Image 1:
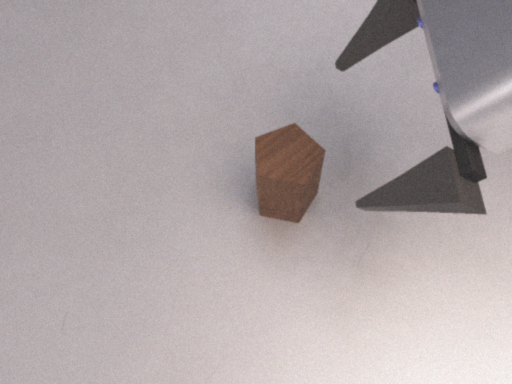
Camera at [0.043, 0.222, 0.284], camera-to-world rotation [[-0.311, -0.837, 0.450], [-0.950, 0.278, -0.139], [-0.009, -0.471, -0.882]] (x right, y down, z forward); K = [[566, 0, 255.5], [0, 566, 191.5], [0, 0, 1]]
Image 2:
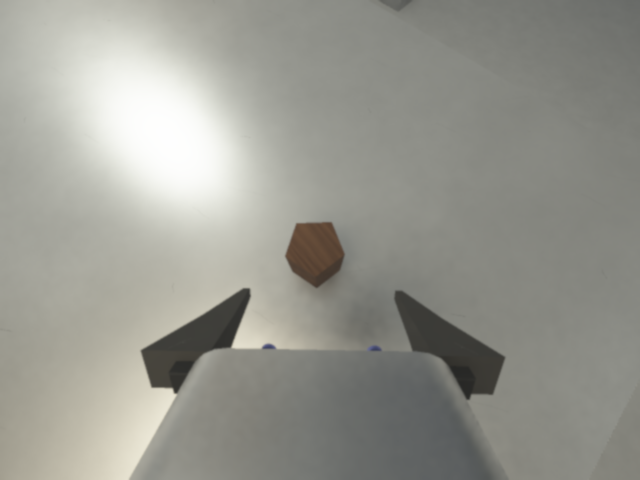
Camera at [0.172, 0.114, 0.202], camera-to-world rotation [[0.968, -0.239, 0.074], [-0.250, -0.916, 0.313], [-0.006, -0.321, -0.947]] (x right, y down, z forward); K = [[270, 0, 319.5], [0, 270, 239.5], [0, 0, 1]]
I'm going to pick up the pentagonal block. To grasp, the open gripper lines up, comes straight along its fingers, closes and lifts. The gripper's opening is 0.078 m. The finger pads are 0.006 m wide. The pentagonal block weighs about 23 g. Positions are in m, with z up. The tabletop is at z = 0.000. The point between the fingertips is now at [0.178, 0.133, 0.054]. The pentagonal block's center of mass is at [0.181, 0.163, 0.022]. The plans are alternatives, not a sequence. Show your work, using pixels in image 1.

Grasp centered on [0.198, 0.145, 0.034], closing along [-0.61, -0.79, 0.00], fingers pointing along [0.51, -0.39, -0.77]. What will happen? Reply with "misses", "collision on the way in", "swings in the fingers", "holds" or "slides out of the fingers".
Open fingertips: [239, 108] and [379, 149]
Their height above the table: 0.034 m
Way in: clear.
The fingers overlap it by 0.017 m from their tips.
They meet a corner or a slope.
That's too steep for friction to hold.
Answer: slides out of the fingers

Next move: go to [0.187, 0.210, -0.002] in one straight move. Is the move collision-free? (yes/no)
Path of the gripper's tip: [348, 132] to [202, 210]
Height above the table: 0.054 m to -0.002 m
After 0.073 m, the body of the gripper hits the pentagonal block at [325, 150].
Answer: no

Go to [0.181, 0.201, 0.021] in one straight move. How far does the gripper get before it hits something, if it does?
Path of the gripper's tip: [348, 132] to [217, 197]
Height above the table: 0.054 m to 0.021 m
Nothing is in the way.
Answer: All the way

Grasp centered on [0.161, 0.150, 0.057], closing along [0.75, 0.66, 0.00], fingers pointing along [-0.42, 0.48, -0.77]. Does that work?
Open fingertips: [255, 131] and [405, 204]
Their height above the table: 0.057 m
Way in: clear.
Between the pads: nothing. They close 0.013 m short of it.
Answer: No

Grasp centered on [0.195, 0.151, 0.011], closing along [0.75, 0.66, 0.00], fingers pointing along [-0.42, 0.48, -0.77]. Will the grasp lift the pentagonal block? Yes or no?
Open fingertips: [237, 131] and [358, 190]
Their height above the table: 0.011 m
Way in: clear.
The fingers overlap it by 0.003 m from their tips.
They meet a corner or a slope.
That's too steep for friction to hold.
Answer: No
